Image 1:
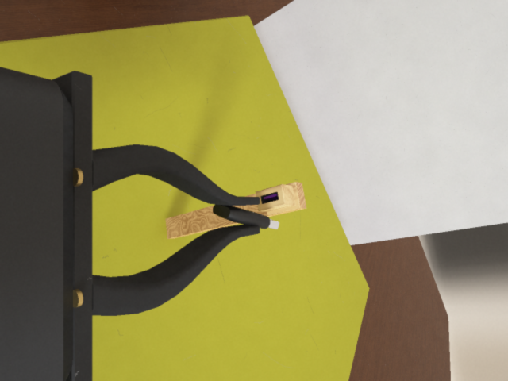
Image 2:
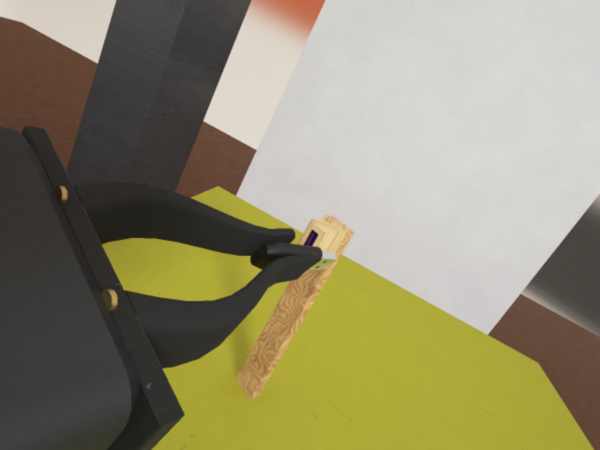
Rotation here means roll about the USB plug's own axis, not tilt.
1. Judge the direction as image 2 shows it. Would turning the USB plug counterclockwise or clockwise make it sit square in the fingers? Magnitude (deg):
Counterclockwise, 12.1°
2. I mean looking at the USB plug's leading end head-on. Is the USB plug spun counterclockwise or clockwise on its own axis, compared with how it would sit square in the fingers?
Counterclockwise
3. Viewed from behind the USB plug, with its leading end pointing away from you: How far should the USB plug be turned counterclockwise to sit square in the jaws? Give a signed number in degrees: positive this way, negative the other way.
+12.1
